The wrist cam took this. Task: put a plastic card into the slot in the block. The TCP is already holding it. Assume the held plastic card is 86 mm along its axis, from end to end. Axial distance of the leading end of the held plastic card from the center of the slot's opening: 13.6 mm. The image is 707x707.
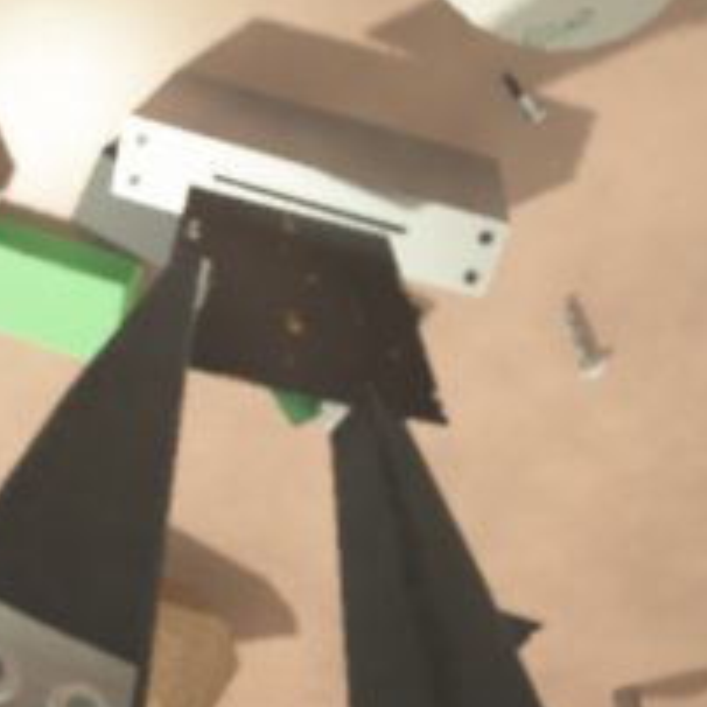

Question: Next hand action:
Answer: Swing the plastic card's tail end 9° to the left and 6° further from the camera, pivoting on its tip. Turn it 2° anticlockwise, as seen from its tail end. Shift the plastic card 0.43 cm to the right and 0.29 cm further from the camera. Then guide it straight in.
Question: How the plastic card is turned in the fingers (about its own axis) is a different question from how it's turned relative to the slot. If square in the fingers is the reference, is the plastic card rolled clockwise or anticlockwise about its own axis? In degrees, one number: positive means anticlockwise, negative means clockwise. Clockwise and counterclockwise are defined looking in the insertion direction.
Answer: 17
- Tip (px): (289, 210)
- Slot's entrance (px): (309, 204)
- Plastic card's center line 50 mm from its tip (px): (295, 299)
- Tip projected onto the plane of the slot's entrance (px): (297, 189)
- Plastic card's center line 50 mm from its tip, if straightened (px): (252, 307)
